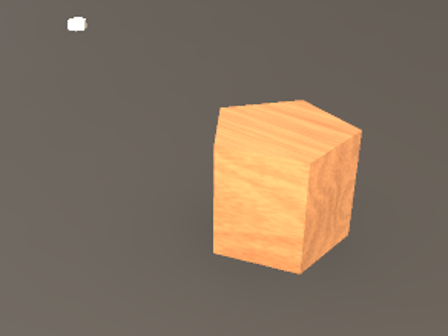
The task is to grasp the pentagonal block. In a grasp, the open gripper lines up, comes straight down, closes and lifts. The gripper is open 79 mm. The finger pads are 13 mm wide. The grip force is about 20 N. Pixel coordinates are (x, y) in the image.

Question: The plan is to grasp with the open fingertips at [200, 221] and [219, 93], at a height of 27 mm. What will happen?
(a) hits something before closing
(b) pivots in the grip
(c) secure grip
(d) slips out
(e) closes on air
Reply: c
